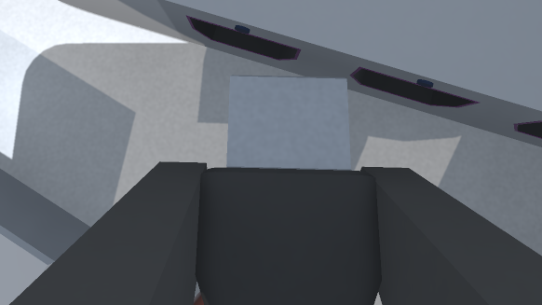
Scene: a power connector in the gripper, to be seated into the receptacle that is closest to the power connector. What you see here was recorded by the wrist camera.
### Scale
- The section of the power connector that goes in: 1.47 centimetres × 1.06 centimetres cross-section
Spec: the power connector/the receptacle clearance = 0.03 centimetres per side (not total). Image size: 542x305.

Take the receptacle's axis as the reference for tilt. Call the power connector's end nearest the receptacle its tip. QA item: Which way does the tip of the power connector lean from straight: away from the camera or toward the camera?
The tip leans 11° away from the camera.
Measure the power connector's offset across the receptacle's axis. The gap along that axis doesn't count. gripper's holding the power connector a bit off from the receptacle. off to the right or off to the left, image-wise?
to the right
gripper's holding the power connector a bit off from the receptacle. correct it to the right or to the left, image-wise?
to the left
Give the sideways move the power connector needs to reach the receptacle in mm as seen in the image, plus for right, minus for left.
-7.4 mm
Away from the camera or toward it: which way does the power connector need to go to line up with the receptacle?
away
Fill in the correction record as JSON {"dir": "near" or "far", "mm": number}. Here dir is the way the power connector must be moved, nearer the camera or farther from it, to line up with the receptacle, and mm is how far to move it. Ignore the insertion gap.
{"dir": "far", "mm": 3.5}
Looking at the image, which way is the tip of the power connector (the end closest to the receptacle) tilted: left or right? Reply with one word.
left
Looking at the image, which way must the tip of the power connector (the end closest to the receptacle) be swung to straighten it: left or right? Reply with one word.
right
